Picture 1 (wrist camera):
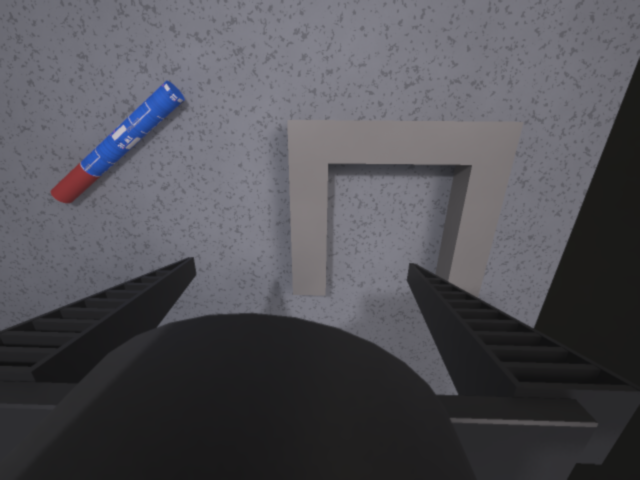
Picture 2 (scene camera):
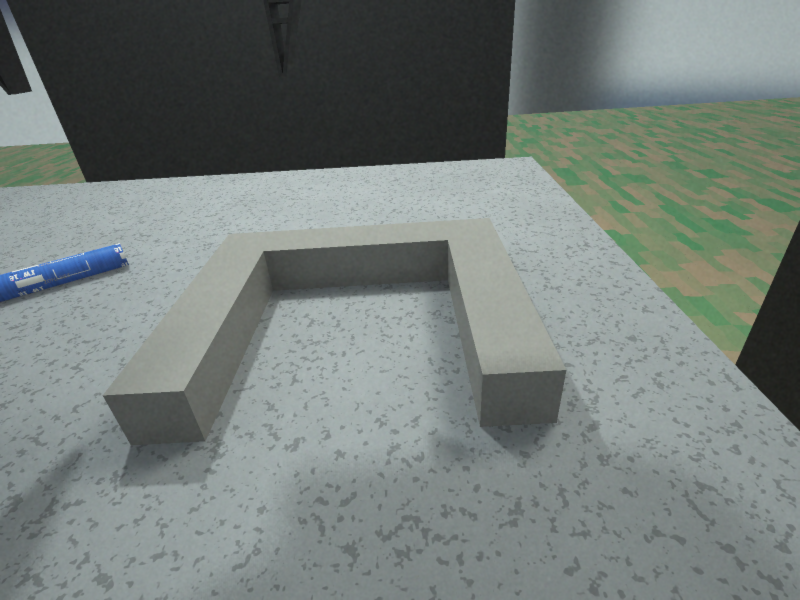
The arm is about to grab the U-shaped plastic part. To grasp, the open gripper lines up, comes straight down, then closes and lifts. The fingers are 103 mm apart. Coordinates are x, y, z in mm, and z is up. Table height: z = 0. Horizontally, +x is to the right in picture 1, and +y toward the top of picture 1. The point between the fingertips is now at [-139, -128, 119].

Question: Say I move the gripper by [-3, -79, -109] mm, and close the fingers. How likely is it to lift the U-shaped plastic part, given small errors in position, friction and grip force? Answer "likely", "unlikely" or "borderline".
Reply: borderline
